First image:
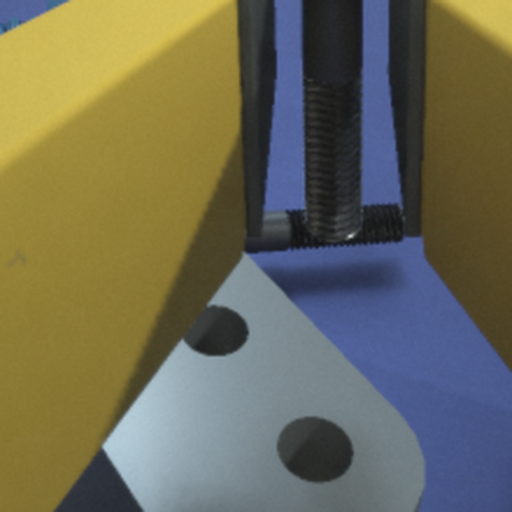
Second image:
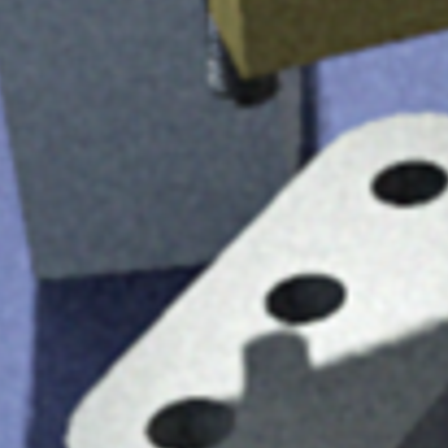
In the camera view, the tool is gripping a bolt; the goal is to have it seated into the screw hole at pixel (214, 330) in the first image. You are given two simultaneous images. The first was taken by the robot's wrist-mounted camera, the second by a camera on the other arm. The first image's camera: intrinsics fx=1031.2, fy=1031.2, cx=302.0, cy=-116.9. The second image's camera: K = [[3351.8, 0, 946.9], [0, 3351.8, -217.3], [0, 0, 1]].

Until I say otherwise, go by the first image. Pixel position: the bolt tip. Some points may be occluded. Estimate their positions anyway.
(333, 224)
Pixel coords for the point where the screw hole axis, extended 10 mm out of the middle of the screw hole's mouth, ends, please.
(222, 253)
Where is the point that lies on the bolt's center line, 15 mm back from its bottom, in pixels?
(332, 96)
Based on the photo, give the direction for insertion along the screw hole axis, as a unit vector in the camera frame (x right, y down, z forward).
[-0.11, 0.94, 0.34]
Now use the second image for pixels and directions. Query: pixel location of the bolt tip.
(247, 86)
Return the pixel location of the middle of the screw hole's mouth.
(305, 298)
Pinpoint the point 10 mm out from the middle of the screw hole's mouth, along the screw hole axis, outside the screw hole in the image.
(293, 204)
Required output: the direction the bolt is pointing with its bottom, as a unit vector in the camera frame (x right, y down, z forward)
[-0.06, 0.80, 0.60]
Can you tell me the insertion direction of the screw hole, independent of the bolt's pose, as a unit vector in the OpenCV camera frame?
[0.00, 0.86, 0.51]
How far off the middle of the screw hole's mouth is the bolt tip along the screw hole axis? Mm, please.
15.2 mm
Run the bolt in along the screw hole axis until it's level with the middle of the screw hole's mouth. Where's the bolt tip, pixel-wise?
(266, 228)
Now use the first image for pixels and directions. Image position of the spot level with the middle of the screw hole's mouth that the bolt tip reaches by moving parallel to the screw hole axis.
(315, 341)
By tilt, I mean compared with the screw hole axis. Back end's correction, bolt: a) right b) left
a
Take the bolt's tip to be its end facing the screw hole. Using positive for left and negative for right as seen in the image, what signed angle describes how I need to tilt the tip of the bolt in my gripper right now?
7°
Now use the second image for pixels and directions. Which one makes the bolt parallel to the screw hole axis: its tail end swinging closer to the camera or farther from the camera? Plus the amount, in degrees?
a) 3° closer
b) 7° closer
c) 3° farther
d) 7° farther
d
